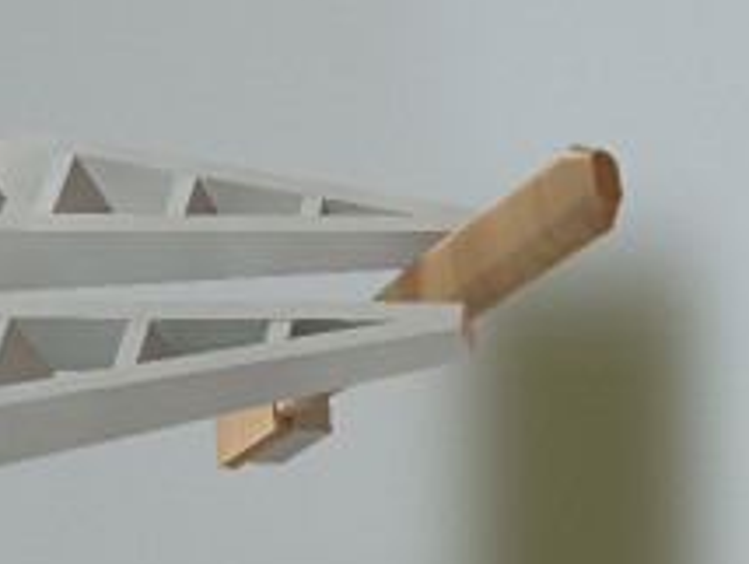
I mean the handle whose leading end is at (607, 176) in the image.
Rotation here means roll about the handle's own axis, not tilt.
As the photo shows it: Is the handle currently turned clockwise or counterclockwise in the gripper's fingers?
counterclockwise

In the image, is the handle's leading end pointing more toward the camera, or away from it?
toward

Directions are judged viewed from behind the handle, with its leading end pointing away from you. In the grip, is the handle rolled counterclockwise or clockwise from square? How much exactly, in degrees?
clockwise, 19.7 degrees

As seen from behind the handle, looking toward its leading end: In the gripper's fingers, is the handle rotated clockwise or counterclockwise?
clockwise
